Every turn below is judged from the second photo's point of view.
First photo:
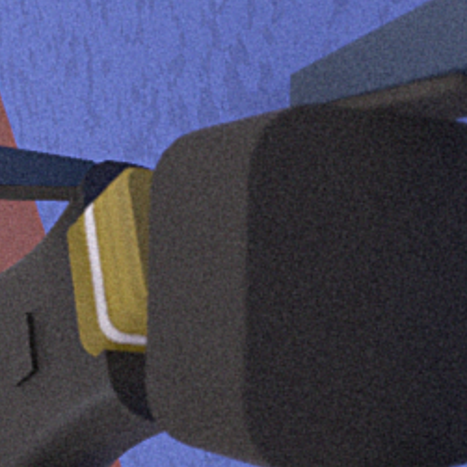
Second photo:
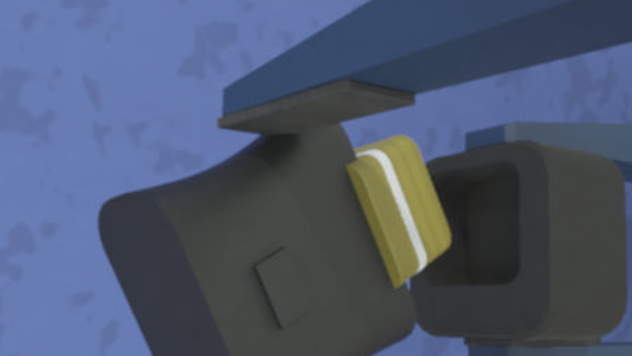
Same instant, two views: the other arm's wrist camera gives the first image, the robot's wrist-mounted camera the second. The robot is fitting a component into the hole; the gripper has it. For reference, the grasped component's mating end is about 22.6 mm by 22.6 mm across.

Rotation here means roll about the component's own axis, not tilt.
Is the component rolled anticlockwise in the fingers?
yes
